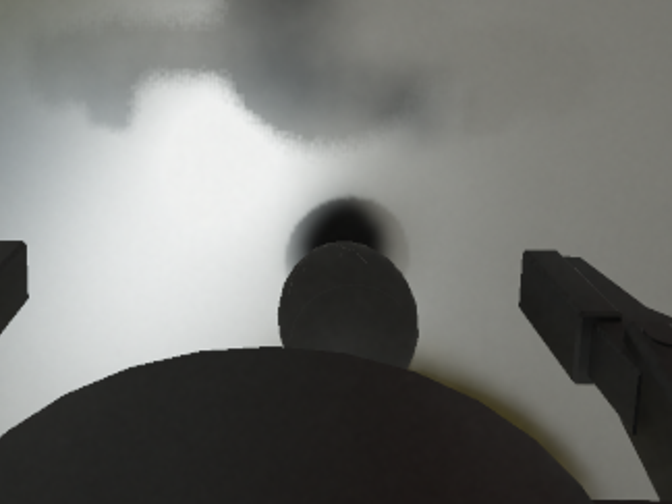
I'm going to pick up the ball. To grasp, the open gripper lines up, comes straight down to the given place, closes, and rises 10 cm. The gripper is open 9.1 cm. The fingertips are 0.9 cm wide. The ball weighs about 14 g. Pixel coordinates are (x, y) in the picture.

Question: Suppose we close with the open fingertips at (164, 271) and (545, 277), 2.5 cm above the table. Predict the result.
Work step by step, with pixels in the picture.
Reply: Way in: clear.
The fingers overlap it by 0.6 cm from their tips.
They meet a corner or a slope.
That's too steep for friction to hold.
Answer: It slips out as the fingers close.
